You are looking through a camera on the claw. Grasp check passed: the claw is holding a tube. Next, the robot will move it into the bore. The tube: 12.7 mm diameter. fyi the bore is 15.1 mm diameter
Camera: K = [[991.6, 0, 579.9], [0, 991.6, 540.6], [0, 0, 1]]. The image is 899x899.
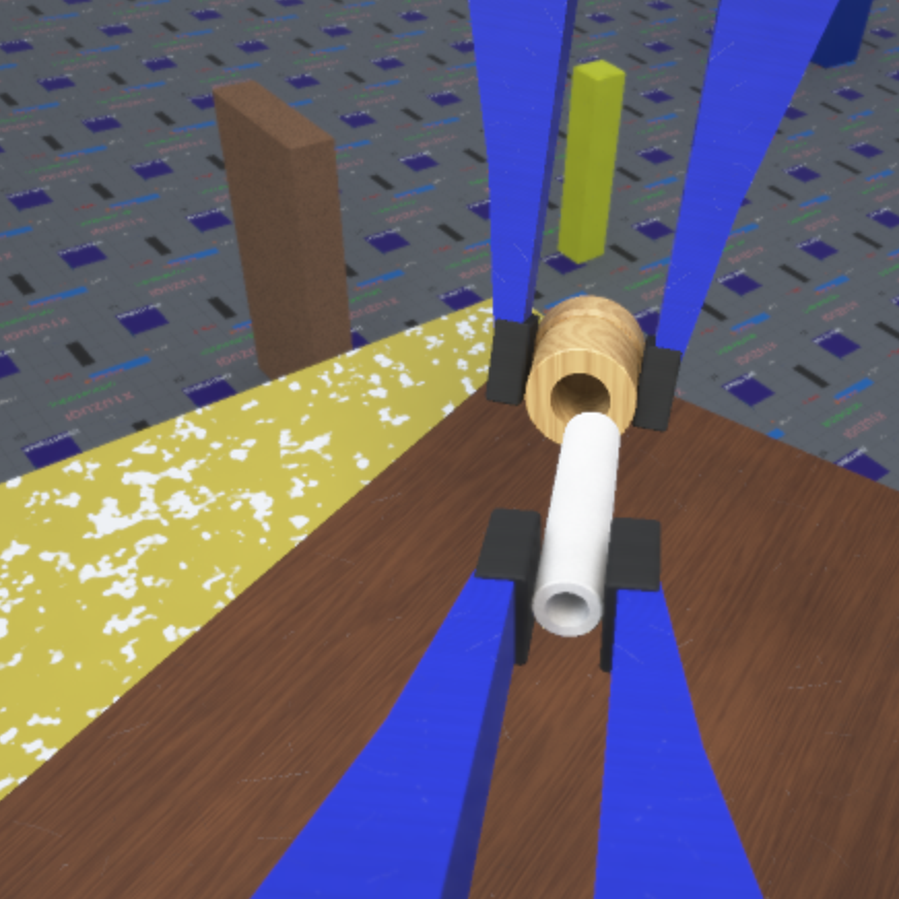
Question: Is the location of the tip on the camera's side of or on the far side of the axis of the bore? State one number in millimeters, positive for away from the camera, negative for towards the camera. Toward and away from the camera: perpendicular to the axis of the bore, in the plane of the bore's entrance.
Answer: -3
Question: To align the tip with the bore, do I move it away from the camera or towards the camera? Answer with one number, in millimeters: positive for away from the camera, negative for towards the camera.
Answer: +3
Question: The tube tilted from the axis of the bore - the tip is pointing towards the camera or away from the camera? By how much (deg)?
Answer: 0°
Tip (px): (592, 437)
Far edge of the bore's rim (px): (576, 427)
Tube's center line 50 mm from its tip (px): (573, 565)
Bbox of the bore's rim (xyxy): [550, 373, 610, 427]
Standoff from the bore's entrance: 22 mm
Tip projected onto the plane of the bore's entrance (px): (598, 393)
